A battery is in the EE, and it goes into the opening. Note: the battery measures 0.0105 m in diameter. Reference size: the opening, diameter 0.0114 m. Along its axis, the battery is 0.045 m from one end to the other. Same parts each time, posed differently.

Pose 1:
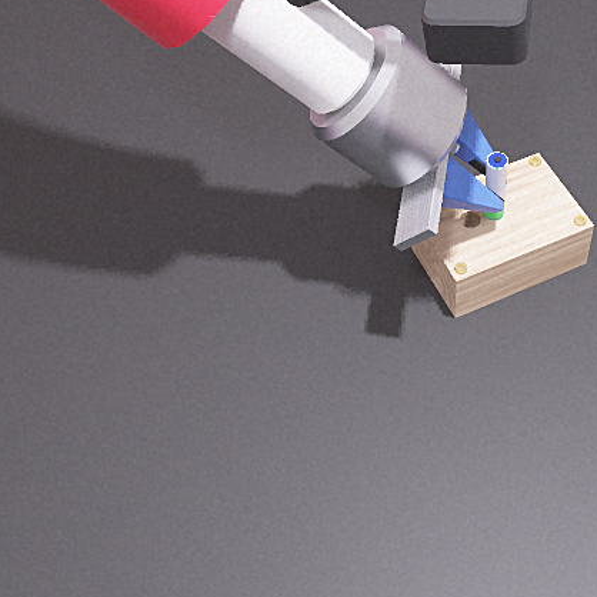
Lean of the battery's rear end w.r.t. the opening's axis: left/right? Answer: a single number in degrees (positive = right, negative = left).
-0.4
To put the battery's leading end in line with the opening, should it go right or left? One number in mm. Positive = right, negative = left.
-12.3
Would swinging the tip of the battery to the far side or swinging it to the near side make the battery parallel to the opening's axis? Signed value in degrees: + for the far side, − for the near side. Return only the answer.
-4.6
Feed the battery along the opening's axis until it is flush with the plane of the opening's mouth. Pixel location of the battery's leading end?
[493, 213]

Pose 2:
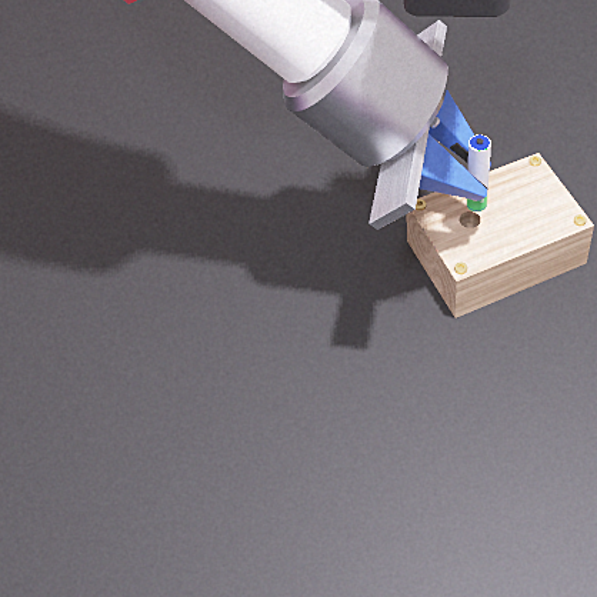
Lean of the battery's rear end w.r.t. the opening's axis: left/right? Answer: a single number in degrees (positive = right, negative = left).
0.0
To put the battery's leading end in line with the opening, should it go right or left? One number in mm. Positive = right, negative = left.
-3.0
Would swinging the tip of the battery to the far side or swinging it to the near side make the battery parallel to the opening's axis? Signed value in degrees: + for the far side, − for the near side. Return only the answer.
0.0
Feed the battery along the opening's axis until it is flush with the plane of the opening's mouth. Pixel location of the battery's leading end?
[475, 231]

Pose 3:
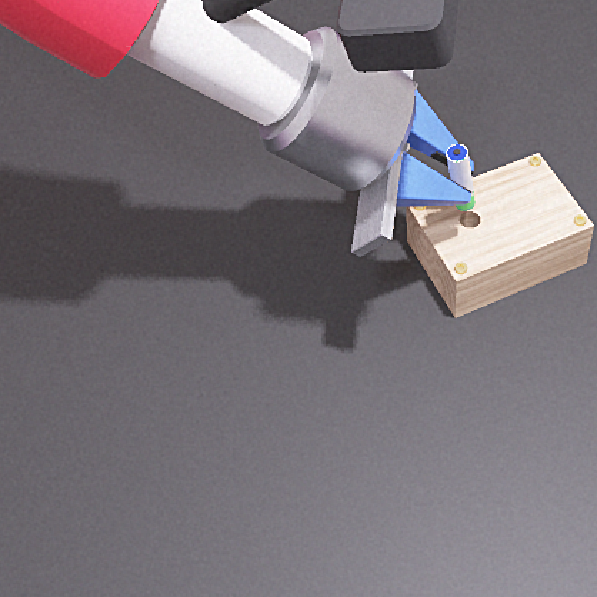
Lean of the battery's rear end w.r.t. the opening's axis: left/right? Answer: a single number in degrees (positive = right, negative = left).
-6.1
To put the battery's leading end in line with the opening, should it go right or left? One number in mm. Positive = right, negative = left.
+2.9
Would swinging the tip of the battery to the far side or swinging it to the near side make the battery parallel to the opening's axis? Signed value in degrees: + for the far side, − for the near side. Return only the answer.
-8.3
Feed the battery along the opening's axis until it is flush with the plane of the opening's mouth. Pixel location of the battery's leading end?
[464, 219]

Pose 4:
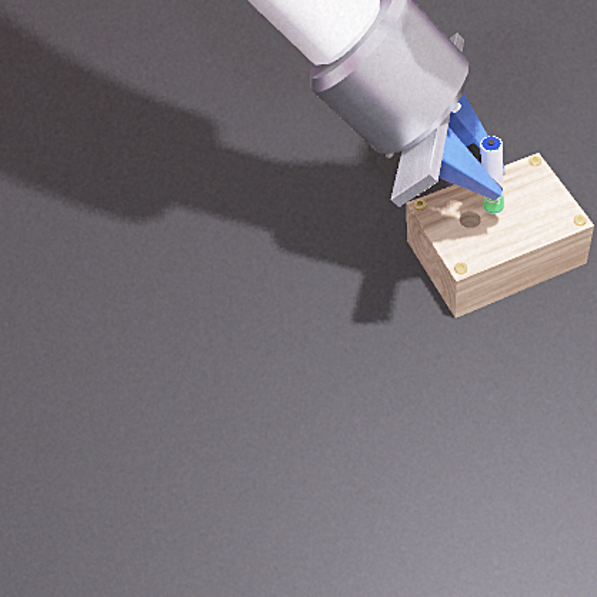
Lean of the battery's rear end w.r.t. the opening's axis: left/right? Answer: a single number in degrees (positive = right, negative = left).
-4.6
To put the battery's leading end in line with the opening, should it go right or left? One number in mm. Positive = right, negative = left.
-12.0
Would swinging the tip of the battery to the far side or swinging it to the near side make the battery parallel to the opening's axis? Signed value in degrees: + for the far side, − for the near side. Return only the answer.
+2.6
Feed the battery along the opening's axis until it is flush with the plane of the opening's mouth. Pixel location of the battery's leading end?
[493, 221]

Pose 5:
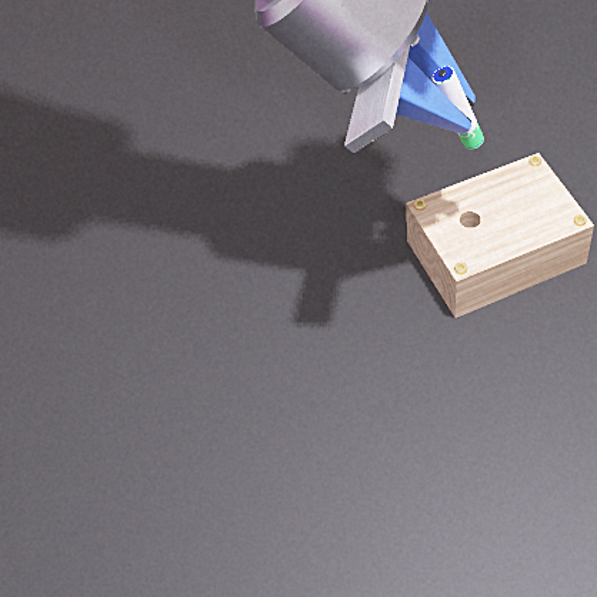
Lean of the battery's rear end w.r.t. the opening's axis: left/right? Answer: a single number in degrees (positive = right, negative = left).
-20.0
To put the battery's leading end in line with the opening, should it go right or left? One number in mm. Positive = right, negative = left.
-0.2
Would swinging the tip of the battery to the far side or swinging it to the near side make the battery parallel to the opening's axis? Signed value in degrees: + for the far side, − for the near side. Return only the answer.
0.0
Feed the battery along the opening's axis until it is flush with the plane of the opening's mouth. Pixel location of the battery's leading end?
[470, 217]
